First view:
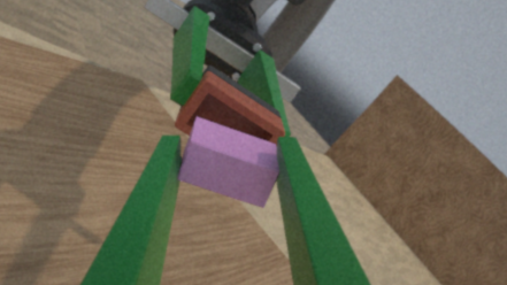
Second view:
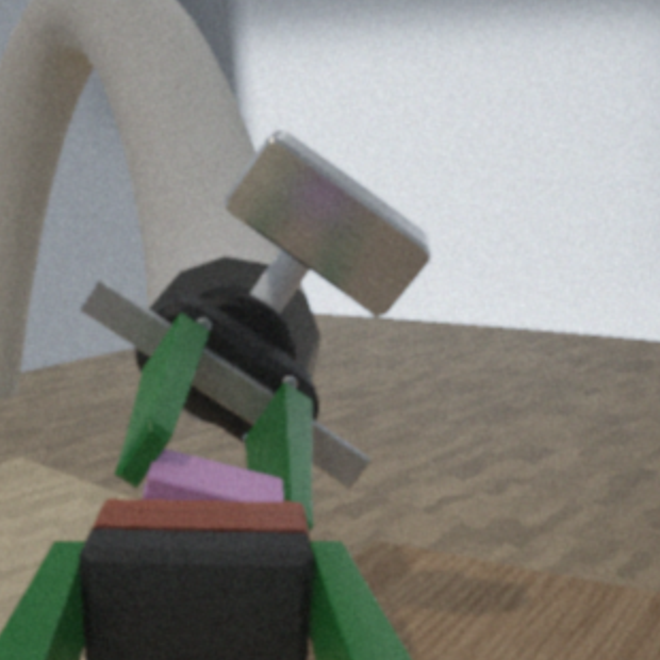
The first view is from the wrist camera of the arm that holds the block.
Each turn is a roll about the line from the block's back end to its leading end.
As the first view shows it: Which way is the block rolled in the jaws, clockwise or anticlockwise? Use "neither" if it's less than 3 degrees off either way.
clockwise

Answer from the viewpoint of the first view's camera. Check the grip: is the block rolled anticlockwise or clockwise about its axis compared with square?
clockwise
